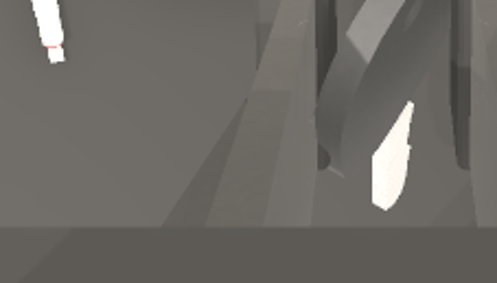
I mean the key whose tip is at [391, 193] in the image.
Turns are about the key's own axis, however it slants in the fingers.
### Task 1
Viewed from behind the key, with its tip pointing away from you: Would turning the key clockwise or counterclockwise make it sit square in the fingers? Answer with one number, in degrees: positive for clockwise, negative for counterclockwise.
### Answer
-31
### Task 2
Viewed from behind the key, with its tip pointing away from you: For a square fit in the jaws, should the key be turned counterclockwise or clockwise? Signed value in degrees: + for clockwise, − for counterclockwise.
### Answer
-31
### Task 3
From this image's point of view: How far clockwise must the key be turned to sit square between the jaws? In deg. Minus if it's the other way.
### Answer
-31
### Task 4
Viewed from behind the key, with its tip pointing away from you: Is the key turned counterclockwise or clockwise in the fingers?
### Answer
Clockwise
